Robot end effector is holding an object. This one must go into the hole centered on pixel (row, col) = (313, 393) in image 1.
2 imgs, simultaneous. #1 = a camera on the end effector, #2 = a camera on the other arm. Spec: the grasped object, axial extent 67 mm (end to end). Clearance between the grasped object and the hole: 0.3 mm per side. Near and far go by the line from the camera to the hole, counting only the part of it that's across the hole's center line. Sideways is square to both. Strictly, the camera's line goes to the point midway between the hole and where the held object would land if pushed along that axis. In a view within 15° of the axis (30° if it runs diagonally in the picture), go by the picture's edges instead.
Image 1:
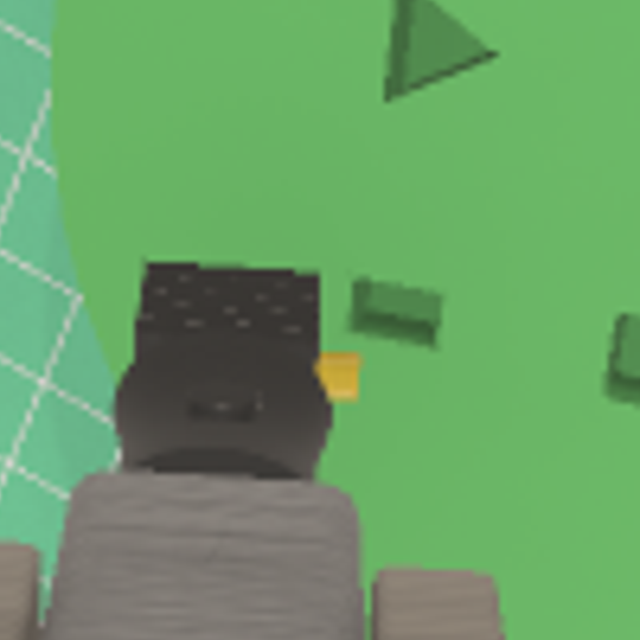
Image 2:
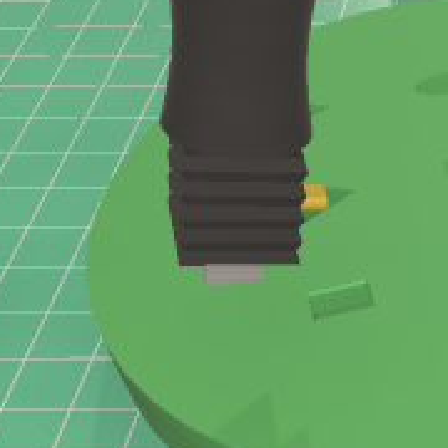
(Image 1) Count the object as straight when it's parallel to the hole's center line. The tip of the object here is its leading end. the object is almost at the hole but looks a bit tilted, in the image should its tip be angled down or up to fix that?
its tip should be angled down.

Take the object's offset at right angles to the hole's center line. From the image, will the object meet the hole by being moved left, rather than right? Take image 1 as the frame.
No

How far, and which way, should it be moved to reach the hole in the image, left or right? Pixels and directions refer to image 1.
10.4 mm right

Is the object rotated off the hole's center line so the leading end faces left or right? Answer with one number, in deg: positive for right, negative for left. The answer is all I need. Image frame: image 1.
-17

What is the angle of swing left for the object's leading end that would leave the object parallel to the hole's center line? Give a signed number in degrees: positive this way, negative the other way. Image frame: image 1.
-17

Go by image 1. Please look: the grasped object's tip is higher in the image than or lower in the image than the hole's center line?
higher
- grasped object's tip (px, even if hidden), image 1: [230, 316]
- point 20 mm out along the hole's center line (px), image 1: [315, 399]
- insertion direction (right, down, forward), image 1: [0.31, -0.48, 0.82]
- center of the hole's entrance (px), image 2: [339, 299]
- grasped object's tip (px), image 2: [232, 274]
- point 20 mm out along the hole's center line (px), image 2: [298, 157]
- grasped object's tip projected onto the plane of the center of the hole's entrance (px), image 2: [249, 321]
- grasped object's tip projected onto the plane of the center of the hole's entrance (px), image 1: [260, 289]
